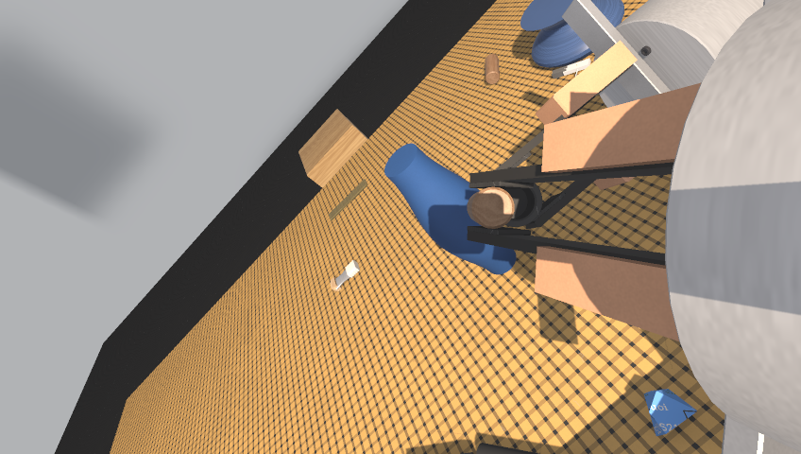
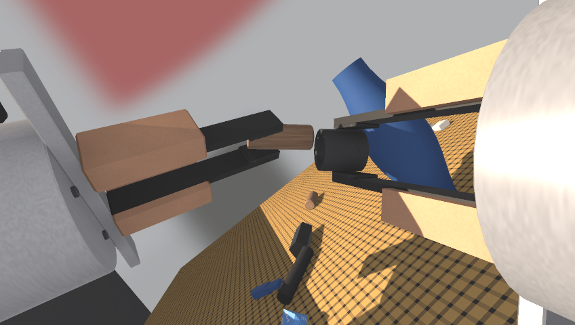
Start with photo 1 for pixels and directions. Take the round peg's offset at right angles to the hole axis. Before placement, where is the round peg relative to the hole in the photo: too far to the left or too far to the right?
It's too far to the left.
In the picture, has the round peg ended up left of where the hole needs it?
Yes
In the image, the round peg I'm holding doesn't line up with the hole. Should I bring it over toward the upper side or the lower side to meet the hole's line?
upper
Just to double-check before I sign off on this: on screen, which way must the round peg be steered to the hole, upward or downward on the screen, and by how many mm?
Upward, 3.0 mm
